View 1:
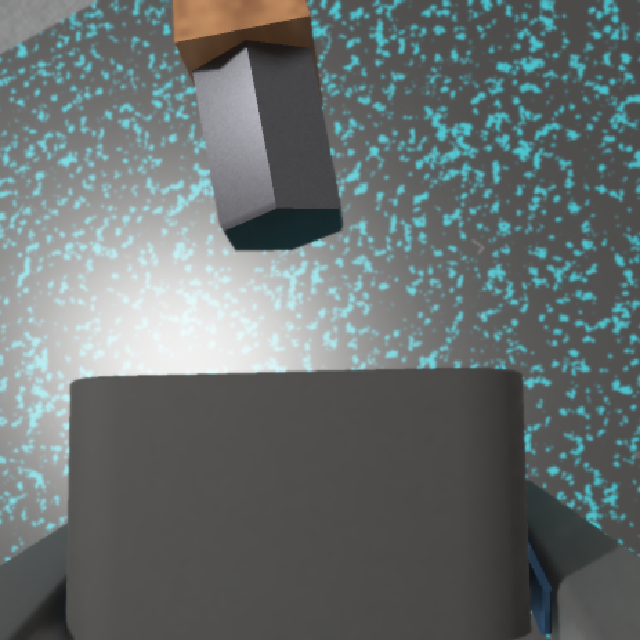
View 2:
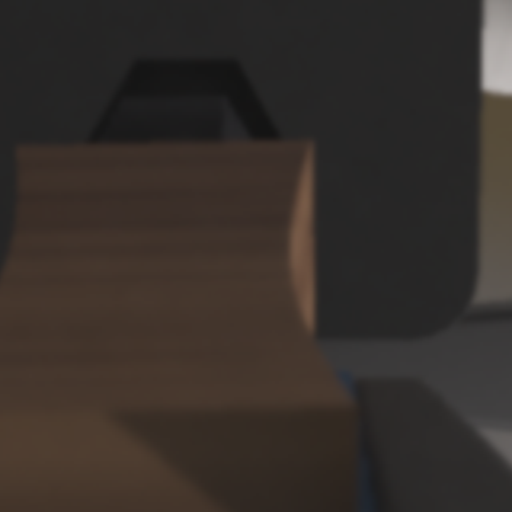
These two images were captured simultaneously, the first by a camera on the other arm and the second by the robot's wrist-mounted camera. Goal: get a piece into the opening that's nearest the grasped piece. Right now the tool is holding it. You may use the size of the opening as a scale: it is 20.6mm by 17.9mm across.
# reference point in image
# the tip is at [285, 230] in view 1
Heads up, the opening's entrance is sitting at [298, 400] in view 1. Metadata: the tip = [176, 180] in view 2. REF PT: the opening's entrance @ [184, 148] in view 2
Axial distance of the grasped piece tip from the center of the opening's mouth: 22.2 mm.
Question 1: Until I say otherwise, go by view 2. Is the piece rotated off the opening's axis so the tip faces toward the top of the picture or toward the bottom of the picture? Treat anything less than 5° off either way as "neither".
Up
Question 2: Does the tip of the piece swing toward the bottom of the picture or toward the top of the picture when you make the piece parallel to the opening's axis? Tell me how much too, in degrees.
10° down
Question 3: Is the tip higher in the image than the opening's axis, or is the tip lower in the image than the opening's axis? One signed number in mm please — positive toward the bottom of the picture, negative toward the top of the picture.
1.6
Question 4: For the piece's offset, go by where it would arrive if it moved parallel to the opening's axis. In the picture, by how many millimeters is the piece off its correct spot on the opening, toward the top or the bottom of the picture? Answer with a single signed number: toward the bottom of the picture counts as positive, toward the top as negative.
+1.6 mm
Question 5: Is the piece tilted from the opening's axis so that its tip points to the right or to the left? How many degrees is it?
1° right
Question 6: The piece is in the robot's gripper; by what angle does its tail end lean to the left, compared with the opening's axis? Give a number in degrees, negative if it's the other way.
1
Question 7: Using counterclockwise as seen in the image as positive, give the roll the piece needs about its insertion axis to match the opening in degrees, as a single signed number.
-2
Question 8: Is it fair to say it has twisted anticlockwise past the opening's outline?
Yes
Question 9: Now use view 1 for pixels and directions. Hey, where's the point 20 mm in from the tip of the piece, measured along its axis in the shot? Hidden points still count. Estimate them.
[258, 87]
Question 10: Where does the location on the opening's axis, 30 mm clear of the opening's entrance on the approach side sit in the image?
[296, 170]
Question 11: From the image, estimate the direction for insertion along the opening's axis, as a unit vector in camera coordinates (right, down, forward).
[0.02, 1.00, -0.09]
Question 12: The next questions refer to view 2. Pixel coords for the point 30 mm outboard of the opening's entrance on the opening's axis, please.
[182, 167]
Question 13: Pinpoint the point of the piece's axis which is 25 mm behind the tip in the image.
[165, 260]
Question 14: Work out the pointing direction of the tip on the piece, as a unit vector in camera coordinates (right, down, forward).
[0.00, -0.23, 0.97]
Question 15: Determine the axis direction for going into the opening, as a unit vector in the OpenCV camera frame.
[-0.02, -0.05, 1.00]
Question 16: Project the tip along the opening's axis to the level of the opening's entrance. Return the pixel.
[178, 165]
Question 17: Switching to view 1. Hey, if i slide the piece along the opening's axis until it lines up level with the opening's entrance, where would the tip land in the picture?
[286, 401]
